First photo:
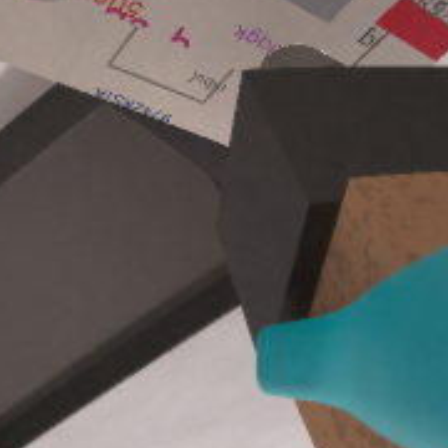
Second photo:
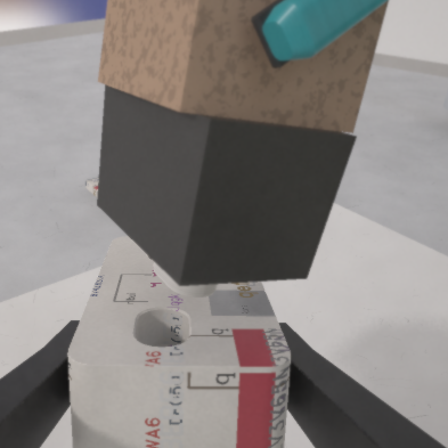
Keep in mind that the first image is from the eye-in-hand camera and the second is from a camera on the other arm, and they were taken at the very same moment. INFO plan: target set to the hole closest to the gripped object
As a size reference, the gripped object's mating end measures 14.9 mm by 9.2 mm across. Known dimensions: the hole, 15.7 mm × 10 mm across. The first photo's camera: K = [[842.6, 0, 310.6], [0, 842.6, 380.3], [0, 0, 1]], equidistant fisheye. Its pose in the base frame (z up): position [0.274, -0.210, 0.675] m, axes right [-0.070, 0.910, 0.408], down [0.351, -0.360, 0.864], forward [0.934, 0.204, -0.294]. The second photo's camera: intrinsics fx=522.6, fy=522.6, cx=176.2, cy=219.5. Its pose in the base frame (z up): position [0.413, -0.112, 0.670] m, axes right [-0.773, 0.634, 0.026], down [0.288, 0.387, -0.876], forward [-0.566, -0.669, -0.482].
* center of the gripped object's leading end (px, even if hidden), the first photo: [340, 106]
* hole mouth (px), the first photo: [307, 81]
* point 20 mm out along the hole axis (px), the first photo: [343, 183]
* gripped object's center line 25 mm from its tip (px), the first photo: [423, 233]
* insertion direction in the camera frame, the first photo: [-0.23, -0.86, 0.45]
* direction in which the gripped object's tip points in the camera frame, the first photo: [-0.36, -0.78, 0.52]
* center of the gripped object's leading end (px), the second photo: [183, 279]
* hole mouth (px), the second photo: [162, 325]
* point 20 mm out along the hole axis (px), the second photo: [162, 223]
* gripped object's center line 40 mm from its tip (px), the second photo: [225, 55]
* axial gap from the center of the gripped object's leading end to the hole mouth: 9.2 mm
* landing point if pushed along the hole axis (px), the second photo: [182, 325]
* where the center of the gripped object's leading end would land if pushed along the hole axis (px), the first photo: [323, 62]
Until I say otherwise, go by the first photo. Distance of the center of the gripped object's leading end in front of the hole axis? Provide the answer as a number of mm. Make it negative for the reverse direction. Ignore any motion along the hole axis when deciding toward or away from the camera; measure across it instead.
2.3
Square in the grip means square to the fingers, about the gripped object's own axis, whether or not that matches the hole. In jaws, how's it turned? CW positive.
-2°
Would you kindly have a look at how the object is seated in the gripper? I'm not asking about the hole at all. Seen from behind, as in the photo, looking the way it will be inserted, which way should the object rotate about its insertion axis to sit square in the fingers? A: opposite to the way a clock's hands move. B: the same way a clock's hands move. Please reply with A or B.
B
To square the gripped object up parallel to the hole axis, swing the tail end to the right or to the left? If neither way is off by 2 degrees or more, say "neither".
left
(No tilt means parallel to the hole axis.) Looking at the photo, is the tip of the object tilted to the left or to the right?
To the left.
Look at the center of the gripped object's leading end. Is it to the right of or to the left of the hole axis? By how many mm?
right, 3.1 mm
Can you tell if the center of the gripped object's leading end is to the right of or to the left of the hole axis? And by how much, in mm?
right, 3.1 mm
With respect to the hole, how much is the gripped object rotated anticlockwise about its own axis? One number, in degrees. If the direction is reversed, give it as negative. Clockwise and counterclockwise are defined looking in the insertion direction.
27
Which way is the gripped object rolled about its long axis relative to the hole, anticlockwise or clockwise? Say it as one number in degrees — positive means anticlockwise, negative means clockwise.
27
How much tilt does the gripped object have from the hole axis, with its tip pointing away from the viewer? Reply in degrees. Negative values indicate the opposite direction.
3
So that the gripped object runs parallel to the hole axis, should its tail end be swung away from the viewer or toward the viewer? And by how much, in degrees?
away, 3 degrees
